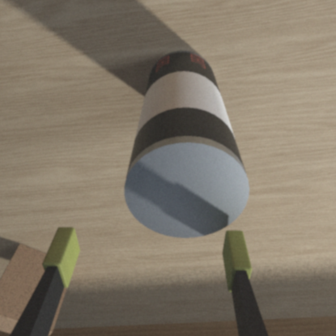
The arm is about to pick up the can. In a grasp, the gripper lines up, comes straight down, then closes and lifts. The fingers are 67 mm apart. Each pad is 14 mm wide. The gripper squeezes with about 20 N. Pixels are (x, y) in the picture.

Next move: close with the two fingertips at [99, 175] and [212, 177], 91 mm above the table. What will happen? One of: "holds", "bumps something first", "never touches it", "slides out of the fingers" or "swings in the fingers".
bumps something first
